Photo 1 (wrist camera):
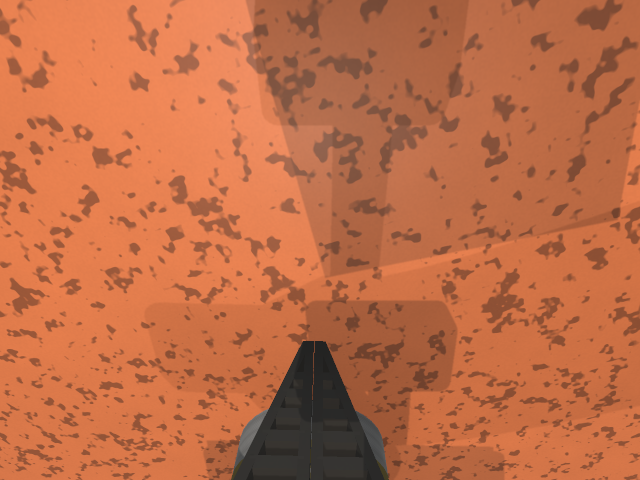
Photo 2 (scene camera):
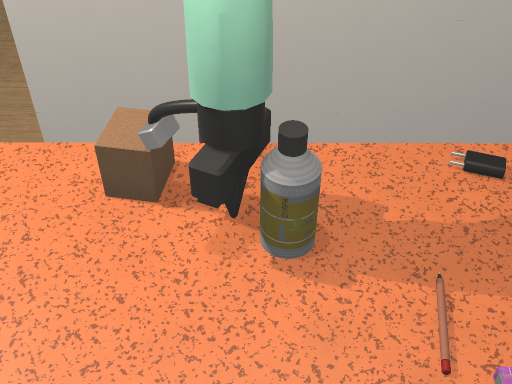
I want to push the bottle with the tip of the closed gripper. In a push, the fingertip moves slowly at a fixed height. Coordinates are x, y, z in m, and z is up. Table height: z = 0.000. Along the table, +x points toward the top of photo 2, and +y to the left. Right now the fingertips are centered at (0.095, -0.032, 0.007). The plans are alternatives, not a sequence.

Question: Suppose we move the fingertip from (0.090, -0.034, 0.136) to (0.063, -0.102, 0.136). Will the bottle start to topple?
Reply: Yes.

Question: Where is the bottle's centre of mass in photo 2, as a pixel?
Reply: (289, 197)

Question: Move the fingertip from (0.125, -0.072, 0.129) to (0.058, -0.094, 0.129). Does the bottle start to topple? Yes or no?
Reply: Yes

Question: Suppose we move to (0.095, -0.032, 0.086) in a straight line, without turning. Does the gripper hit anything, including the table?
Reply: No.
